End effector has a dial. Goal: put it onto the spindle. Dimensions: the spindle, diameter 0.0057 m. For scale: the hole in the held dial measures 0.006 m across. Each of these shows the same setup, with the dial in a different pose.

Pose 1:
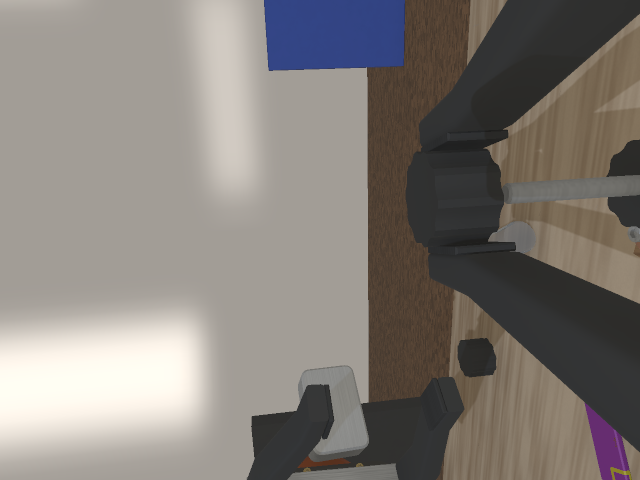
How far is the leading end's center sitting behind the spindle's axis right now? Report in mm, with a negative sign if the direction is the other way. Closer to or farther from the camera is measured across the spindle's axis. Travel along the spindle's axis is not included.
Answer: 0
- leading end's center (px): (479, 195)
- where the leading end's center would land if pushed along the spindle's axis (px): (504, 193)

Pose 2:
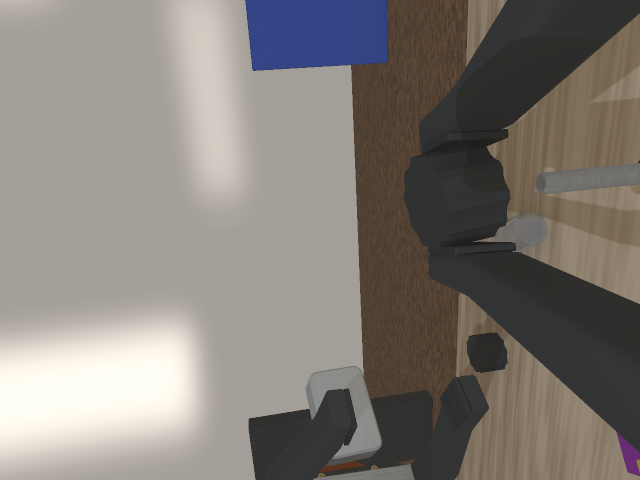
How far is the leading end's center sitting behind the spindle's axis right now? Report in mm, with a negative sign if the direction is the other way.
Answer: 8
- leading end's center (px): (480, 191)
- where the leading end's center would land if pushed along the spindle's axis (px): (523, 186)

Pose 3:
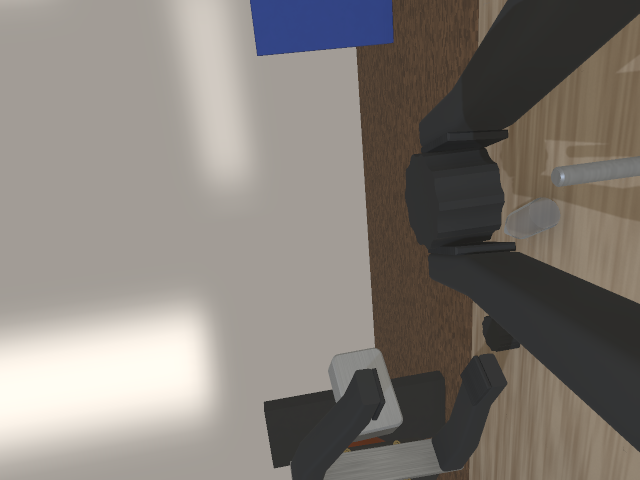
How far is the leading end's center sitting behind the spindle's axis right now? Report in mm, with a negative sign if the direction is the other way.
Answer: -3
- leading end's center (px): (479, 193)
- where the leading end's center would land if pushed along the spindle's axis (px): (562, 182)

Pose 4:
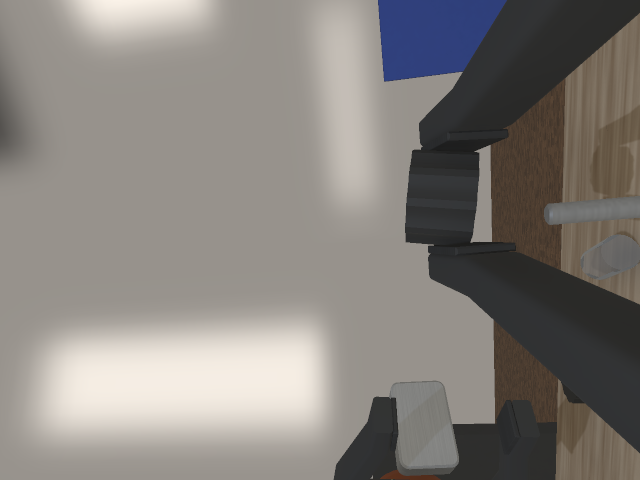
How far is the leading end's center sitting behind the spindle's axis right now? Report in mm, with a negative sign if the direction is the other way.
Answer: -3
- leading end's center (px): (473, 199)
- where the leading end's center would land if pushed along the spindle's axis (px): (548, 193)
